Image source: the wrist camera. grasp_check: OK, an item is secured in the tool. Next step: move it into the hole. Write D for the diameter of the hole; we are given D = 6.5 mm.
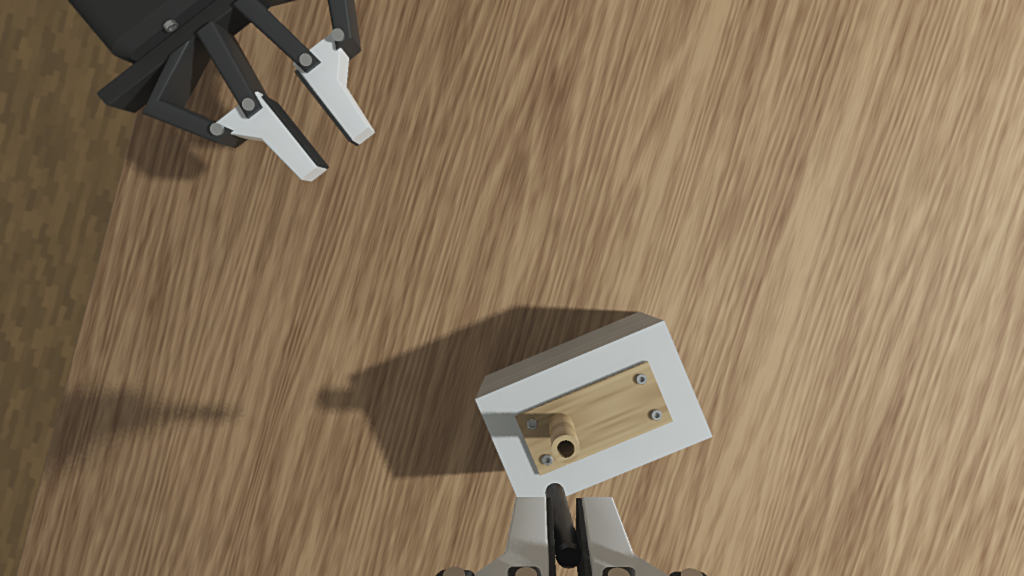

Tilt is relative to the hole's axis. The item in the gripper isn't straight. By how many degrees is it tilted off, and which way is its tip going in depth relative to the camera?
3.6°, tip away from the camera
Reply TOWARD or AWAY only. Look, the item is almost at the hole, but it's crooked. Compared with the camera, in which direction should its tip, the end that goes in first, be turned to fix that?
TOWARD
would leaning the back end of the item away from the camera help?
yes
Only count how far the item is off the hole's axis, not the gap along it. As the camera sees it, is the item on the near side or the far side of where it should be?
the far side
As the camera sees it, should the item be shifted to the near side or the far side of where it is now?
the near side
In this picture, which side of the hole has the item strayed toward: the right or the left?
It has strayed toward the left.
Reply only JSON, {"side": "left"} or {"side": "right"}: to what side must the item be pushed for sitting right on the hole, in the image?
{"side": "right"}
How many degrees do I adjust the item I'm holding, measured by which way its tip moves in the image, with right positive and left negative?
2.0°
